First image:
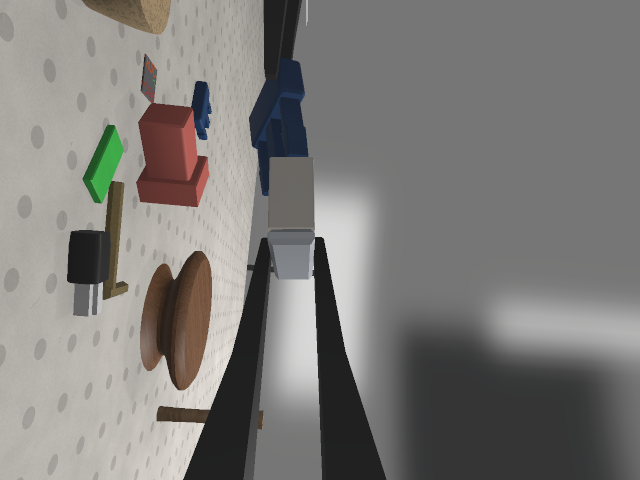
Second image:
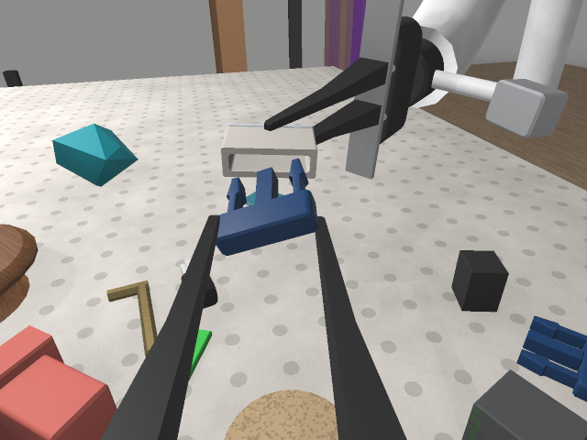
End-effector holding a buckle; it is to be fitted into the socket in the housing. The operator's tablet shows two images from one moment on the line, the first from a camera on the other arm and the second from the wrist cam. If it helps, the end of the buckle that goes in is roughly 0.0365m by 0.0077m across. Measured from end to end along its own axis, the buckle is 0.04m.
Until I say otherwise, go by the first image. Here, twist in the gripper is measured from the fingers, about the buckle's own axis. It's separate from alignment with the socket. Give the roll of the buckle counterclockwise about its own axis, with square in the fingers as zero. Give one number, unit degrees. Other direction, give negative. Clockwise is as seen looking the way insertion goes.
21.9
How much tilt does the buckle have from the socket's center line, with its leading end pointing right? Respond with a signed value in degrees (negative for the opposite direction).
7.3
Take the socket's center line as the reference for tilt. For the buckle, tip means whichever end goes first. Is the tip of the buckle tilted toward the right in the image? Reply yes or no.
yes
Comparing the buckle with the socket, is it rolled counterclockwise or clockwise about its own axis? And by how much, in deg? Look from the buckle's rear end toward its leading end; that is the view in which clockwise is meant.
Counterclockwise, 21.9°
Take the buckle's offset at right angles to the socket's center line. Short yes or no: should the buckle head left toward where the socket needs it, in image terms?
No
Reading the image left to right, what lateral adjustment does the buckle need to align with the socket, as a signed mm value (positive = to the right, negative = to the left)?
+3.5 mm
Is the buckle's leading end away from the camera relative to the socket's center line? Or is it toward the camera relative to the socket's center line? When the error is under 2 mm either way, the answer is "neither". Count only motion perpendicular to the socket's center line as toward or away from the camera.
neither
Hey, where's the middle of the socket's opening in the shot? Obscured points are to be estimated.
(292, 187)
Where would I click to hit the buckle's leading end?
(283, 177)
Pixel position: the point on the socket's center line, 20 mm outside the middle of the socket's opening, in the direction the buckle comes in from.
(293, 142)
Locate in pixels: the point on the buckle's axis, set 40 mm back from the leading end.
(272, 92)
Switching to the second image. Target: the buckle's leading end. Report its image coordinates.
(267, 175)
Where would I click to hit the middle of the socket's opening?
(269, 163)
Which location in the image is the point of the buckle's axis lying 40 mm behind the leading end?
(265, 236)
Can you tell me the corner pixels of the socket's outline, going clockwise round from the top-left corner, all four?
(228, 153), (310, 155), (309, 172), (229, 171)
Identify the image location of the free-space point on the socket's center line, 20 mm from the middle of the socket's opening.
(268, 184)
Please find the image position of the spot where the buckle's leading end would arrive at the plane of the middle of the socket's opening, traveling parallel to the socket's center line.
(267, 170)
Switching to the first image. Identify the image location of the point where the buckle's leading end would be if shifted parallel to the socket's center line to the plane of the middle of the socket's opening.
(283, 188)
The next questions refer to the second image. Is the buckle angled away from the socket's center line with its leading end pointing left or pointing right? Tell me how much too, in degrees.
Left, 0.6°
